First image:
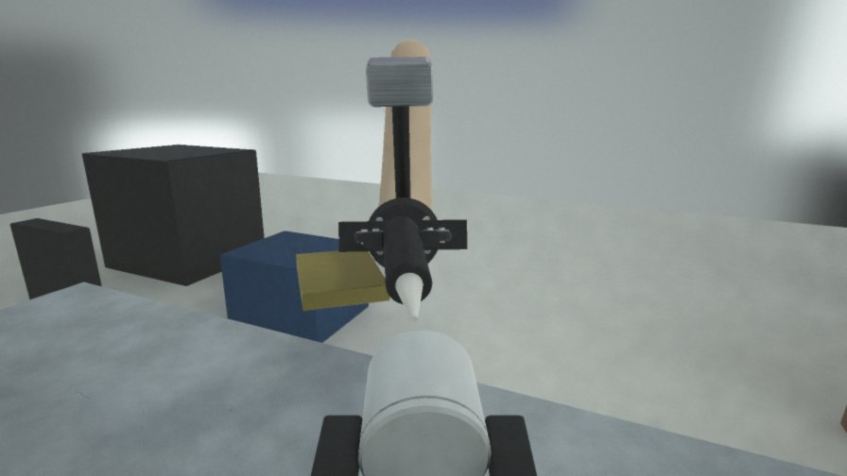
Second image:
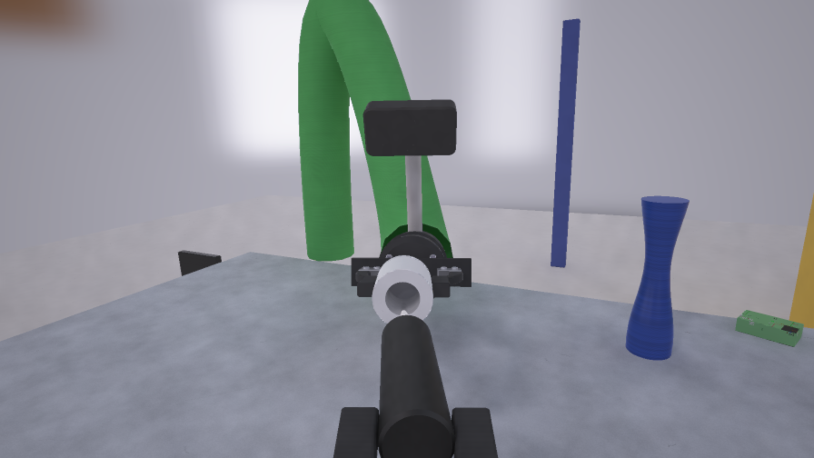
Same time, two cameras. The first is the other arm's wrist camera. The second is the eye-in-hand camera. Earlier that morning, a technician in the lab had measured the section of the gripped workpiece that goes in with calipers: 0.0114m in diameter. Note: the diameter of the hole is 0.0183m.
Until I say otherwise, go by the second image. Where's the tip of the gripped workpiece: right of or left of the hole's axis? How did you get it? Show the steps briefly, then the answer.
Leading end at [403, 312], hole at [402, 298]
Gap along the axis ≈ 27.8 mm
Pushed straight in, it lands at [405, 293]
Its miss has a component of 2.1 px right
Scale that way ≈ 1.92 px/mm
Offset = 2.1 / 1.92 = 1.1 mm
Answer: right

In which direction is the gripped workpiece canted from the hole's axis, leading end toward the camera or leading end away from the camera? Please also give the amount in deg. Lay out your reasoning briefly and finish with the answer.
Leading end at [403, 312]
50 mm back along its center line: [409, 365]
If it were straight, that would be at [400, 363]
The difference has a component of 1.5 px away from the camera
At about 2.72 px/mm, that's 1.5 / 2.72 = 0.6 mm
Its back end leans asin(0.6 / 50) = 1° that way, so its leading end points toward the camera
Answer: 1° toward

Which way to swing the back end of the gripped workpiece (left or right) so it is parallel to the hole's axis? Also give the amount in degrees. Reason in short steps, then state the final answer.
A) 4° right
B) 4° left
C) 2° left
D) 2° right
Leading end at [403, 312]
50 mm back along its center line: [409, 365]
If it were straight, that would be at [400, 363]
The difference has a component of 9.0 px right
At about 2.91 px/mm, that's 9.0 / 2.91 = 3.1 mm
Its back end leans asin(3.1 / 50) = 4° that way, so its leading end points left
Answer: B

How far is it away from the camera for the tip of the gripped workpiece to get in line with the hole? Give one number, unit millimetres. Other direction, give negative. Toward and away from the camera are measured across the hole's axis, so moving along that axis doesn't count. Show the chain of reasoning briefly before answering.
The second image: leading end at [403, 312], hole at [402, 298]
The first image: leading end at [414, 318], hole at [420, 374]
Let g be the gap along the axis, d the offset away from the second image's camera, and s the offset to the right in the second image
s ≈ 1.1 mm
In the second image it looks 6.1 mm out along the axis: 0.32 g + 0.95 d - 0.01 s = 6.1
In the first image it looks 19.3 mm out along the axis: 0.62 g - 0.78 d - 0.04 s = 19.3
Solving: g = 27.6 mm, d = -2.9 mm
Answer: 2.9
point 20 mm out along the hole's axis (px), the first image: [418, 337]
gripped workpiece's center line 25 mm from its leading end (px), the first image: [409, 287]
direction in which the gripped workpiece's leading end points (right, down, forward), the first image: [0.10, 0.35, -0.93]
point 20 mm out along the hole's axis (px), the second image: [401, 312]
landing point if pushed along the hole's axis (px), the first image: [416, 367]

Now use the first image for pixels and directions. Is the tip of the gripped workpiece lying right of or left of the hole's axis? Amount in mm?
1.2 mm left

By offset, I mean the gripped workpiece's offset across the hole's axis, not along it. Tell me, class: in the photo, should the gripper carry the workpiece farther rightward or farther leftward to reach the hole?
It should carry it farther rightward.
